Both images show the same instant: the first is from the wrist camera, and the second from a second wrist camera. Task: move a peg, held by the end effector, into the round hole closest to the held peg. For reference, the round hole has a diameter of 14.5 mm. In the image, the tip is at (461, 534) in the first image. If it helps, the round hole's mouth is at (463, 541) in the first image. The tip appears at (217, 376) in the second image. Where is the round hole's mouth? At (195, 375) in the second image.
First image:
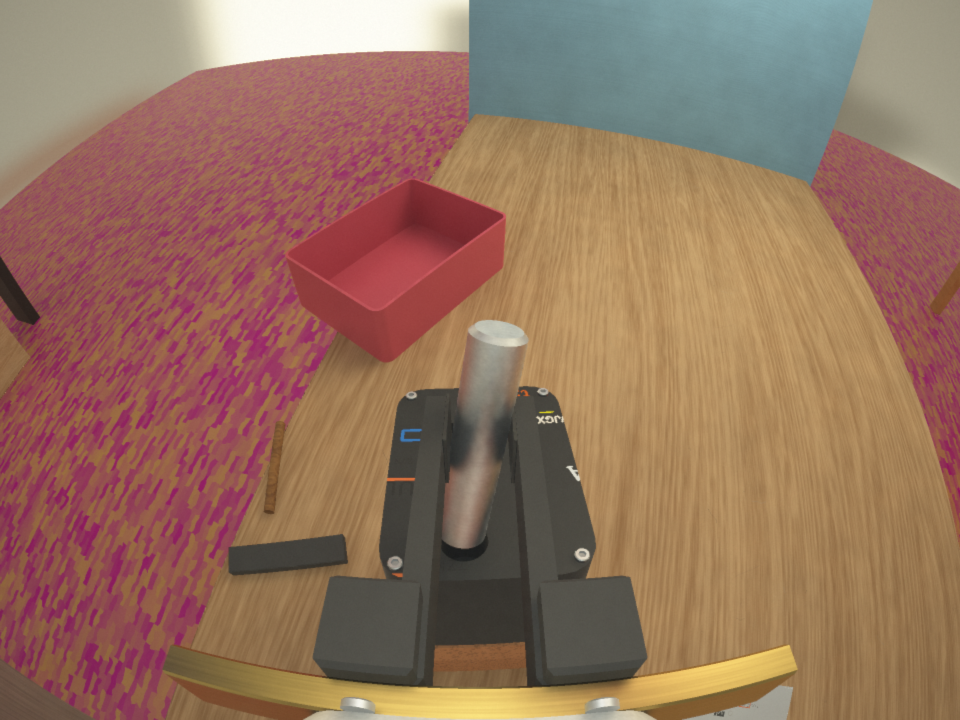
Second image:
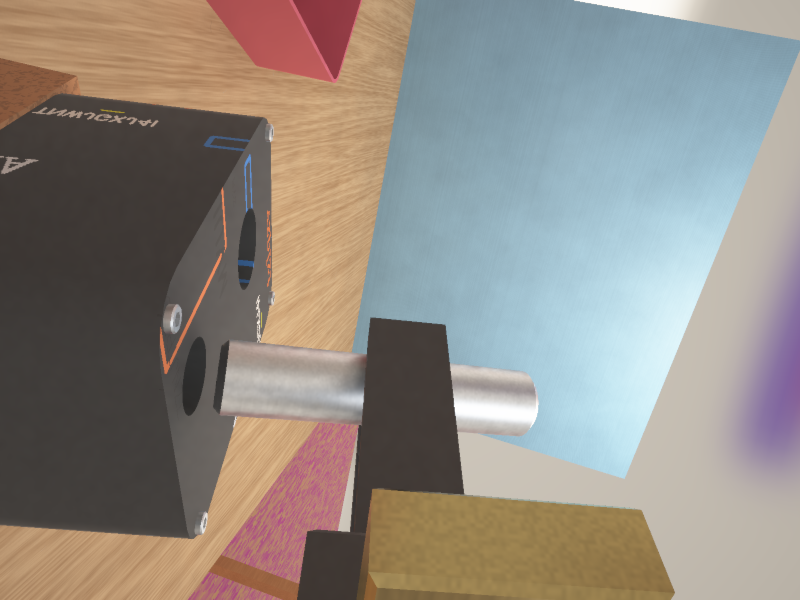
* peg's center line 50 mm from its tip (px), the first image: (489, 382)
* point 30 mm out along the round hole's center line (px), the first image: (461, 474)
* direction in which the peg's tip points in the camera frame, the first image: [-0.16, 0.91, 0.39]
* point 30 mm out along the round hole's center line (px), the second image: (357, 390)
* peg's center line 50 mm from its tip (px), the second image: (466, 398)
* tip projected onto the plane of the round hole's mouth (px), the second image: (194, 374)
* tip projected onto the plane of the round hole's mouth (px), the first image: (461, 542)

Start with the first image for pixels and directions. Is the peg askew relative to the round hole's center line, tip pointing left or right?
left

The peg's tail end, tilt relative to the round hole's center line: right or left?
right

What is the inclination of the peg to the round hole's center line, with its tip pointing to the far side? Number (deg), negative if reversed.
-9.4

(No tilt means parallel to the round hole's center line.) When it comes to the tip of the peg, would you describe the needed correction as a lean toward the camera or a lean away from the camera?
Away

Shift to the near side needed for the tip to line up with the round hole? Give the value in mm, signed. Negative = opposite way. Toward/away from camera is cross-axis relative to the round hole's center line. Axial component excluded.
0

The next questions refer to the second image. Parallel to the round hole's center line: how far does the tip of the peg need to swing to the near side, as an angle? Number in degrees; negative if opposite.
-13.3

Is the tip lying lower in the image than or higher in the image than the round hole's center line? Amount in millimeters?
0 mm
